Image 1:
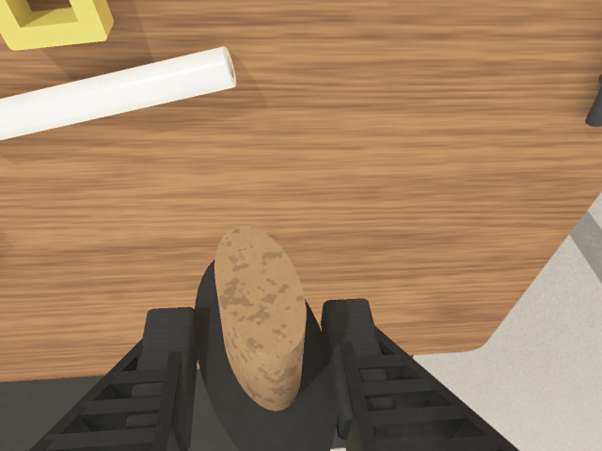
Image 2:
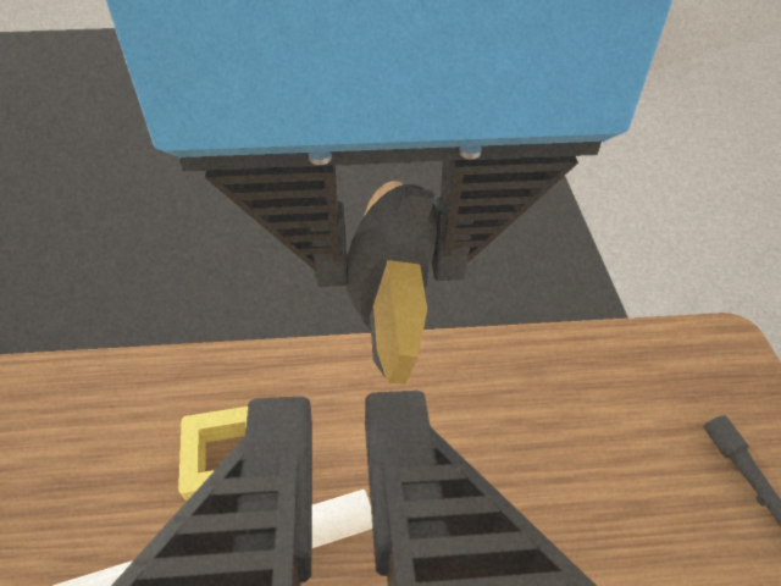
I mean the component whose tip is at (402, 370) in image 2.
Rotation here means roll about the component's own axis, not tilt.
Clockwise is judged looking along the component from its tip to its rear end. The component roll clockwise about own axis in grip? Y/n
yes
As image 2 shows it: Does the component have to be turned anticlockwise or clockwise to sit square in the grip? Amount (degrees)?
13° anticlockwise
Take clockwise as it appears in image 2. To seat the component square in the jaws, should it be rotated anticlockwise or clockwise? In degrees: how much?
13° anticlockwise
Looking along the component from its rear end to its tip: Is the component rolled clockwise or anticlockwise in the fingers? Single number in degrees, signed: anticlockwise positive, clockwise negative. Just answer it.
13
